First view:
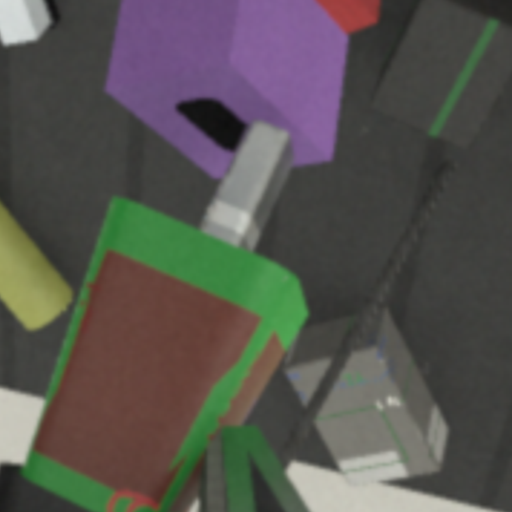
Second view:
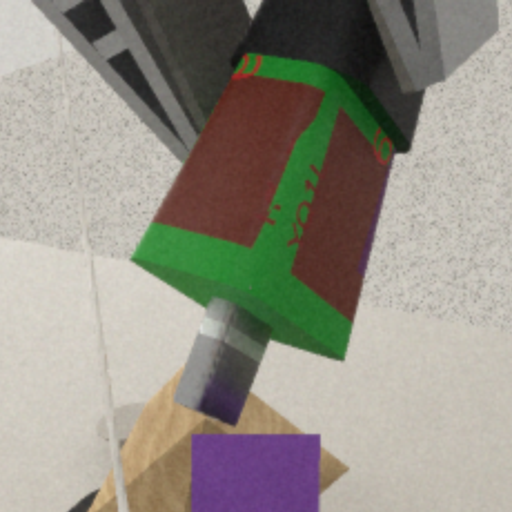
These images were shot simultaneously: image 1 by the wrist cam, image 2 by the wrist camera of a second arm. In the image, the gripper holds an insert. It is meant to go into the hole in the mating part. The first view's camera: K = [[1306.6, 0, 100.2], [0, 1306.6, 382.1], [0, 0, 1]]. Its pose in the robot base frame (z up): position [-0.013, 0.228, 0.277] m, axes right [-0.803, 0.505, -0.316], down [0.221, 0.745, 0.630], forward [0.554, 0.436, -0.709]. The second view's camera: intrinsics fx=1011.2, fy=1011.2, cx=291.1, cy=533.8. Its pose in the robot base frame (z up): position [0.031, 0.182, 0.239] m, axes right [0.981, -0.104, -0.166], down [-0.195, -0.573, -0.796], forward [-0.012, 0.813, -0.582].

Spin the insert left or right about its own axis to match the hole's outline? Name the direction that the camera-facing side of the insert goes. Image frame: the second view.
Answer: right
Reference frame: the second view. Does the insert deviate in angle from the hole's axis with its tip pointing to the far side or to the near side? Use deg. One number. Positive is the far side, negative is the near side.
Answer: 0
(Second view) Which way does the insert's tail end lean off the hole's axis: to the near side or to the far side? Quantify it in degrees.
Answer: 0°
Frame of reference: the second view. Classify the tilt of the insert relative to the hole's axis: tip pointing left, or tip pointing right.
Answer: left
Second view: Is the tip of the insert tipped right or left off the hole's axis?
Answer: left
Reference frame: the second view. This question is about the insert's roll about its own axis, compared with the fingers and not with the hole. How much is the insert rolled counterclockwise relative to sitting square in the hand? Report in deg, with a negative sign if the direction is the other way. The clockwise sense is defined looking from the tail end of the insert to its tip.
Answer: 12
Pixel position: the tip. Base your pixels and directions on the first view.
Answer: (273, 138)
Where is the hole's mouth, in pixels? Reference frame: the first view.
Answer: (221, 126)
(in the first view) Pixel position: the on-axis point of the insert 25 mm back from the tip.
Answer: (124, 459)
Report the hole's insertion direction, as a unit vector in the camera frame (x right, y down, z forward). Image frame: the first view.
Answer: [0.17, -0.95, 0.27]
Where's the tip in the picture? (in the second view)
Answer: (204, 414)
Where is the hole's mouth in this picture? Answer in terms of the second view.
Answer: (258, 435)
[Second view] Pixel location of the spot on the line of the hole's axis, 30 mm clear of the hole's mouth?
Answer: (257, 85)
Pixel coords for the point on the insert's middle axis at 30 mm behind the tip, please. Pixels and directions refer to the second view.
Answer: (328, 90)
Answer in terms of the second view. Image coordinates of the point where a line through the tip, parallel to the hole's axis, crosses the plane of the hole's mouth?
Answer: (204, 435)
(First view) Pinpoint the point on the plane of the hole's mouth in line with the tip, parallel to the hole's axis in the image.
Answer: (277, 115)
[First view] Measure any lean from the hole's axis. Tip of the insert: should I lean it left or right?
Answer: Left.
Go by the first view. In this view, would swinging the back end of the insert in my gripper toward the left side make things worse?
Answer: Yes
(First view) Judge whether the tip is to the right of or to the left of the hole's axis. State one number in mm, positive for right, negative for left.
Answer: 3.8
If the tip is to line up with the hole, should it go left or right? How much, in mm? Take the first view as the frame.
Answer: left, 3.8 mm
